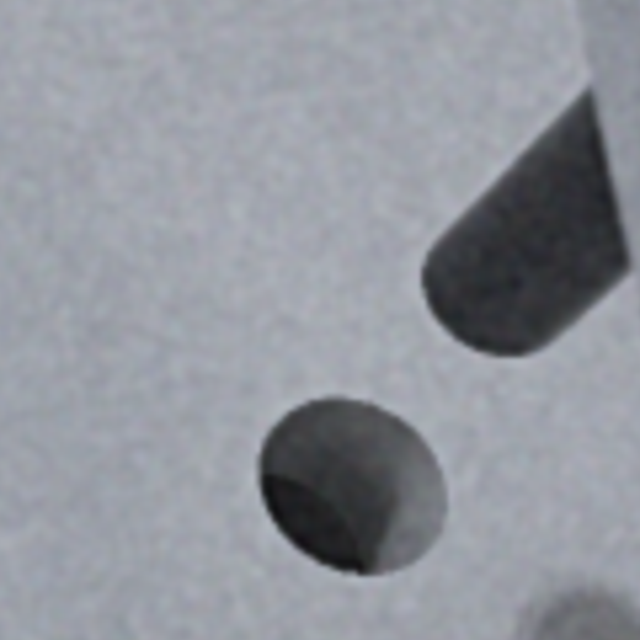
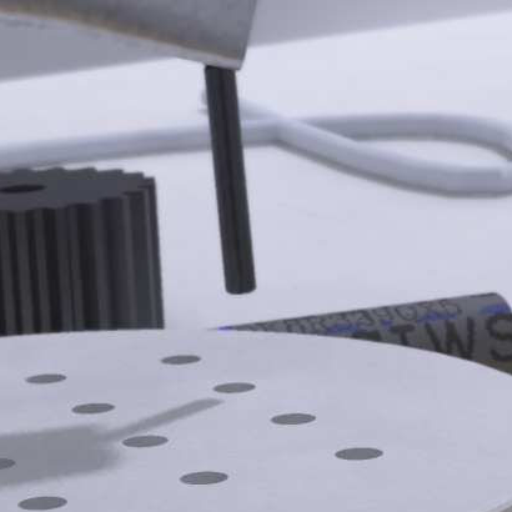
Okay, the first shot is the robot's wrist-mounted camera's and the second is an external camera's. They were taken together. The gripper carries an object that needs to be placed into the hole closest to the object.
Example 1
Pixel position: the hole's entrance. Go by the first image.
(352, 485)
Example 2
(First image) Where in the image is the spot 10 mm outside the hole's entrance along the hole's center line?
(494, 357)
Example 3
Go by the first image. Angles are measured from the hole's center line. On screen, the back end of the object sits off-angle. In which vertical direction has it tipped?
Down
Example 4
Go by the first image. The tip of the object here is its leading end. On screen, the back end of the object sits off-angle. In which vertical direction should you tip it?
Up
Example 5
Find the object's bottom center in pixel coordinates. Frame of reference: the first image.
(492, 292)
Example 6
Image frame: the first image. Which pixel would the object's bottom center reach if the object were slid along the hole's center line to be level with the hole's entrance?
(342, 433)
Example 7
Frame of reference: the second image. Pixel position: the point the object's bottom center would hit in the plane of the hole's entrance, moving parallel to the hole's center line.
(246, 386)
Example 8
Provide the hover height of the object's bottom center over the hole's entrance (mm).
11
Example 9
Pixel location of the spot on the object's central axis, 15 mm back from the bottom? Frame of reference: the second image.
(228, 157)
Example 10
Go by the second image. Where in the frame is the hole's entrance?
(234, 387)
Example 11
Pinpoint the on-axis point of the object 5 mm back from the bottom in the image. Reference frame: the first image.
(565, 223)
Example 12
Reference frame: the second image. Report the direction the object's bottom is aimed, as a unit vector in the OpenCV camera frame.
[0.11, 0.97, 0.20]
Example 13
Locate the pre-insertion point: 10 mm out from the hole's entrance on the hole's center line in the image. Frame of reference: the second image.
(229, 299)
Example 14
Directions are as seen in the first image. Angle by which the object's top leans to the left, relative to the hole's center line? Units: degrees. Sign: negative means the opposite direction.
2
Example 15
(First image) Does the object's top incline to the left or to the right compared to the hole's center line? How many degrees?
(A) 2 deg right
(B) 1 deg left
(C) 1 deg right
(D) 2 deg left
D
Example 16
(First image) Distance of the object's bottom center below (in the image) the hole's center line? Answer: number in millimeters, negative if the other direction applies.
-1
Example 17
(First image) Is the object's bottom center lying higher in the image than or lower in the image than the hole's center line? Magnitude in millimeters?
1 mm higher
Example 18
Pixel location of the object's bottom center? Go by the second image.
(241, 292)
